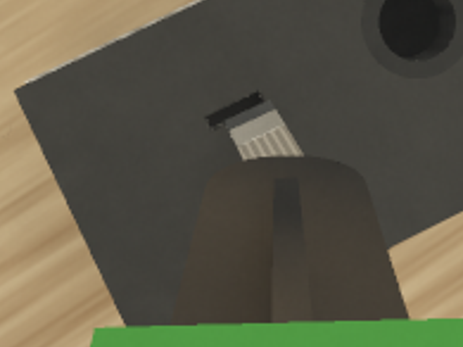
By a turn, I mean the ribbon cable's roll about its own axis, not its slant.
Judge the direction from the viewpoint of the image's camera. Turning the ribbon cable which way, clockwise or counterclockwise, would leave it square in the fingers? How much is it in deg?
21° clockwise
